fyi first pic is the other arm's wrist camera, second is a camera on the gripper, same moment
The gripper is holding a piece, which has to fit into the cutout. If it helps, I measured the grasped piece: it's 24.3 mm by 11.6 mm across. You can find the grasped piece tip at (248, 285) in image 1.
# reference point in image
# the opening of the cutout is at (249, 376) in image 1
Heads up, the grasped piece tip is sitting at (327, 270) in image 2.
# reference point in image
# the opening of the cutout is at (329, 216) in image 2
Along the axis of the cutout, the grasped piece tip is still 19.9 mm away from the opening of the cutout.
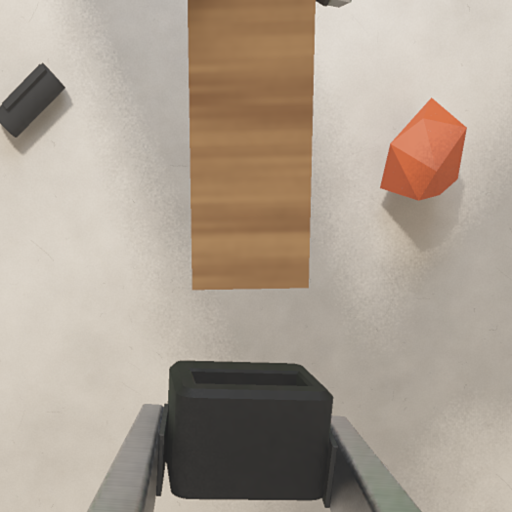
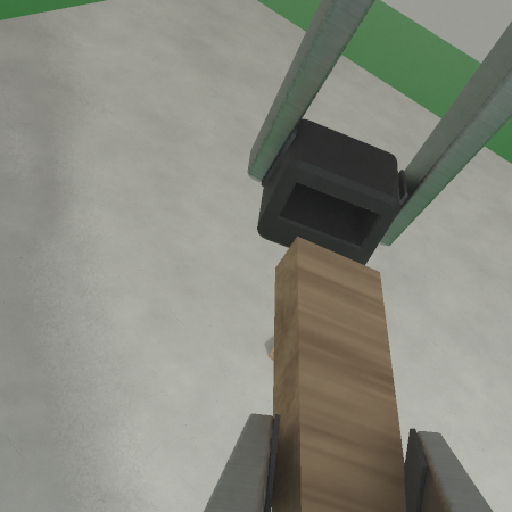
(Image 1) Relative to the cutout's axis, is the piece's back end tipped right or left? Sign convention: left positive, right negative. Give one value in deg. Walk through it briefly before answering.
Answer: Leading end at (248, 285)
50 mm back along its center line: (249, 36)
If it were straight, that would be at (265, 37)
The difference has a component of 16.3 px left
At about 5.02 px/mm, that's 16.3 / 5.02 = 3.2 mm
Its back end leans asin(3.2 / 50) = 4° that way, so its leading end points right
Answer: 4
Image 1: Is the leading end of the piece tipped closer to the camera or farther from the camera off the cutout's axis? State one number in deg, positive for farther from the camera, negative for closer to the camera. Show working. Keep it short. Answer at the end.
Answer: If it were straight, the piece would be seen about 83° from end-on
It's seen about 82° from end-on
Its back end leans 83 - 82 = 1° closer to the camera, so its leading end points farther from the camera
Answer: 1
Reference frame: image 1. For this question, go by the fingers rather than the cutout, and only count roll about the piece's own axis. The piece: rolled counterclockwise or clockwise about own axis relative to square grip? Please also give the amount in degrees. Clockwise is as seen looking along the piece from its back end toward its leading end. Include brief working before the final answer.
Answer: Across its leading end, its midline runs from (192, 286) to (304, 284)
Square in the fingers, that would run from (197, 289) to (295, 281)
So it's rolled about 25° clockwise
Answer: 25° clockwise
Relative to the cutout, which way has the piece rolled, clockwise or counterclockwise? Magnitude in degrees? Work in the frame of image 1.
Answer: 6° clockwise
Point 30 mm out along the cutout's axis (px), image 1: (259, 239)
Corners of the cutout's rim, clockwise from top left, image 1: (191, 368), (297, 371), (310, 385), (196, 382)
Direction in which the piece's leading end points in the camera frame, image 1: [0.02, 0.97, 0.23]
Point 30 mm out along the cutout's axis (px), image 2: (326, 287)
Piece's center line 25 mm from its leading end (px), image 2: (331, 338)
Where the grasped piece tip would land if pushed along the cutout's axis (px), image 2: (329, 224)
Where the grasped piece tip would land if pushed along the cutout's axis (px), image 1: (242, 374)
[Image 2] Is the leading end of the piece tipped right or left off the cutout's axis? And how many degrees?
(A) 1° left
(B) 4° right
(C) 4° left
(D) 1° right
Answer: C
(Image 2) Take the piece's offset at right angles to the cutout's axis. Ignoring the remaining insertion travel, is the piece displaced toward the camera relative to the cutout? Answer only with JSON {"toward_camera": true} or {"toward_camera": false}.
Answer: {"toward_camera": false}
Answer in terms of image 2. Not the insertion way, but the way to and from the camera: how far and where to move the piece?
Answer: 2.6 mm closer to the camera
